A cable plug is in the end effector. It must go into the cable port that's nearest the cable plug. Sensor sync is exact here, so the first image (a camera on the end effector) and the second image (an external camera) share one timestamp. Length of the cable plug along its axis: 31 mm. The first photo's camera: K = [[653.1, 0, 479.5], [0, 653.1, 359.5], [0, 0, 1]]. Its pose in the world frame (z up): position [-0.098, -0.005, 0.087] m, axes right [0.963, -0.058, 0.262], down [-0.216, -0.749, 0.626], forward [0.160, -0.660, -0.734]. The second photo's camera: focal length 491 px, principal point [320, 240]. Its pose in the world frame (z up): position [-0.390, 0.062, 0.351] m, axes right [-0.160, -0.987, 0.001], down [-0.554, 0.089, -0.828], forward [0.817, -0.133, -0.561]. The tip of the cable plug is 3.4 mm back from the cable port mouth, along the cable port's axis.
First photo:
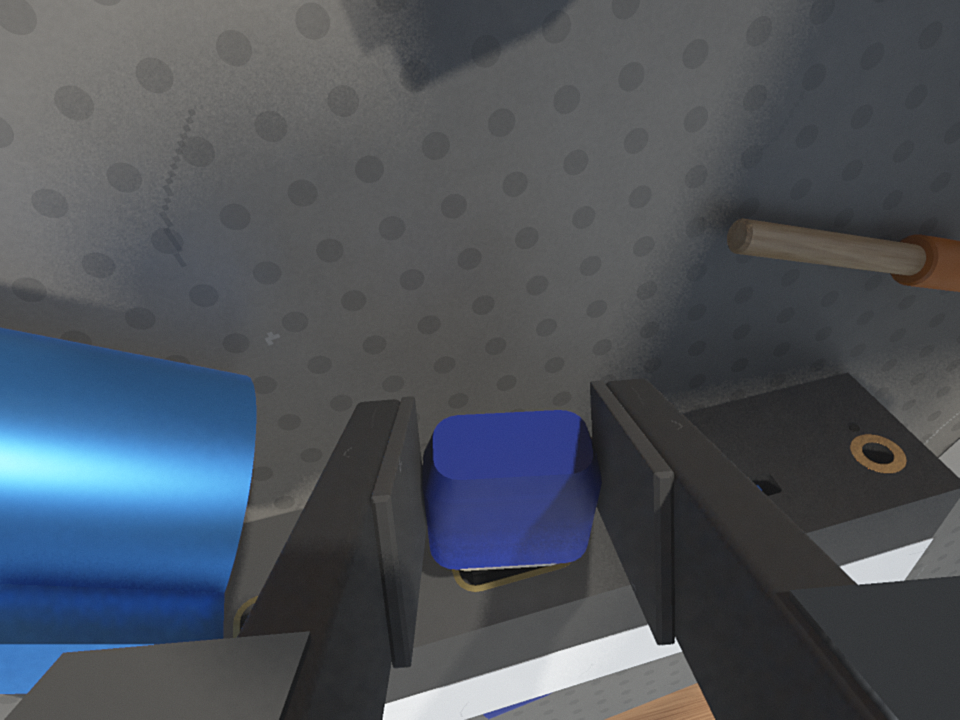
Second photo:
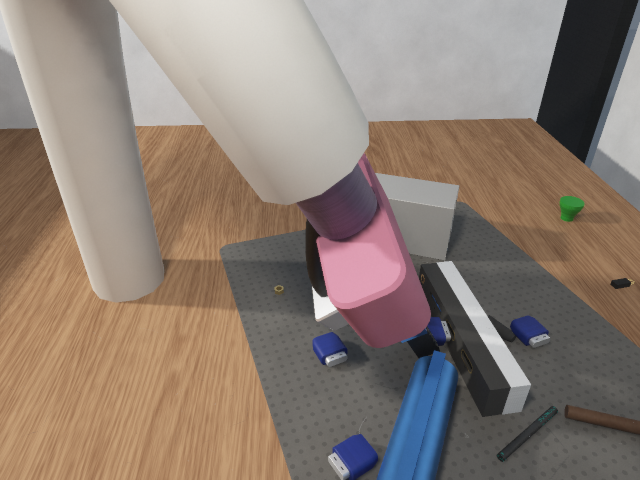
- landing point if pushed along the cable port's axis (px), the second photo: [450, 330]
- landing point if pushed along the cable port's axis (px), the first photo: [507, 558]
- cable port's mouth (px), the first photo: [513, 553]
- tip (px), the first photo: [506, 547]
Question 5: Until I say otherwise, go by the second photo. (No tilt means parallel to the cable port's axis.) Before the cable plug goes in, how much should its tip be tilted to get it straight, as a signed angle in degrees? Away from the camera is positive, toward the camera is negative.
-2.5°
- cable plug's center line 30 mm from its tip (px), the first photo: [511, 447]
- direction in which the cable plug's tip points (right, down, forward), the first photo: [0.00, 0.70, 0.72]
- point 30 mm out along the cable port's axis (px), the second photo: [419, 333]
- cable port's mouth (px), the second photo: [450, 330]
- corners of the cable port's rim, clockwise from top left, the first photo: [452, 549], [558, 520], [575, 558], [463, 590]
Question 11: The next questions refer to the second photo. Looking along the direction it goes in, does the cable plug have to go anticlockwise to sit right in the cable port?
Yes
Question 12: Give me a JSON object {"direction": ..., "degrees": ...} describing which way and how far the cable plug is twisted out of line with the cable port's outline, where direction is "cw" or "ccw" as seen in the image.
{"direction": "cw", "degrees": 11.8}
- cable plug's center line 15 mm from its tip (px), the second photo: [431, 331]
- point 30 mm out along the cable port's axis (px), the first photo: [508, 445]
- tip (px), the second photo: [447, 330]
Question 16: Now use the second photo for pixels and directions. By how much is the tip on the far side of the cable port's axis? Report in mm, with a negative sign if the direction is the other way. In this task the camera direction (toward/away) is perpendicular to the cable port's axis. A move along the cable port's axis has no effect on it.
-1
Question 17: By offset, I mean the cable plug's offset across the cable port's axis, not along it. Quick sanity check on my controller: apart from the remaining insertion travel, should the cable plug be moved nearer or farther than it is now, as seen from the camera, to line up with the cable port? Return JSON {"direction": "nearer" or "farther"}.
{"direction": "farther"}
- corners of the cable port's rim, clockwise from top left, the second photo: [446, 319], [455, 334], [453, 341], [445, 325]
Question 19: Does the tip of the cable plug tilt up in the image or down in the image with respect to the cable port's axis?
down
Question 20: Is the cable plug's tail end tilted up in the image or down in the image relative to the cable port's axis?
up
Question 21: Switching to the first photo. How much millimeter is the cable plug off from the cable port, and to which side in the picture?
1 mm to the left
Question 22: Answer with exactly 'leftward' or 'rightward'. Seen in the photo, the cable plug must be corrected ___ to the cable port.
rightward
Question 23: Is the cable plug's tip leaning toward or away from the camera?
It's leaning away from the camera.
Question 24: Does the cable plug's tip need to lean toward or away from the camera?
It needs to lean toward the camera.
